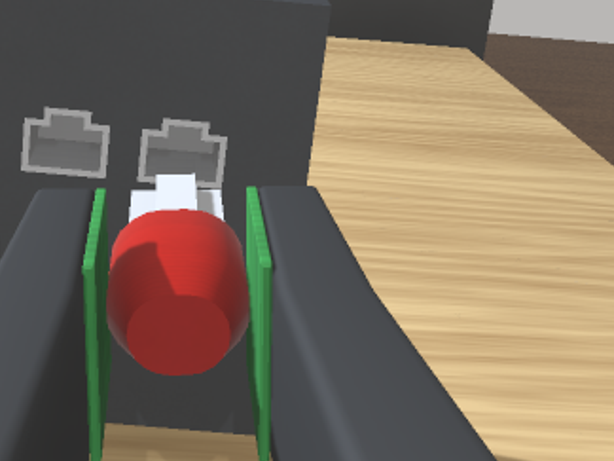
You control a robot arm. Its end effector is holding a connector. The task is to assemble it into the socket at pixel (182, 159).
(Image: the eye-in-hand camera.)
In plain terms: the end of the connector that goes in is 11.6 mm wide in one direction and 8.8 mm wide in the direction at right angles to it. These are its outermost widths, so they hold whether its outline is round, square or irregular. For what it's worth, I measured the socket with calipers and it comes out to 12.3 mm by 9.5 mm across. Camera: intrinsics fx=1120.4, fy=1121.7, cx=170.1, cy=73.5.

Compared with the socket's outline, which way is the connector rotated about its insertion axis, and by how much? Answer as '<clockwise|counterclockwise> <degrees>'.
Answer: counterclockwise 6.4

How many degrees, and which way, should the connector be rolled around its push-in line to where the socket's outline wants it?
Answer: 6.4° clockwise.

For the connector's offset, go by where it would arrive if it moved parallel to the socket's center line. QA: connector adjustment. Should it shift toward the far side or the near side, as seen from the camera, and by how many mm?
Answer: Far side, 7.9 mm

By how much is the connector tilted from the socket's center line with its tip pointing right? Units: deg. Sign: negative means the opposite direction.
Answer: -0.1

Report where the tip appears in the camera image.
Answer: x=176, y=213

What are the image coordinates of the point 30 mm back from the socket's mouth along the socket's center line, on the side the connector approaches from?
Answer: x=184, y=228

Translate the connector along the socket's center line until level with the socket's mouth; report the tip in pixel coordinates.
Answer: x=175, y=114
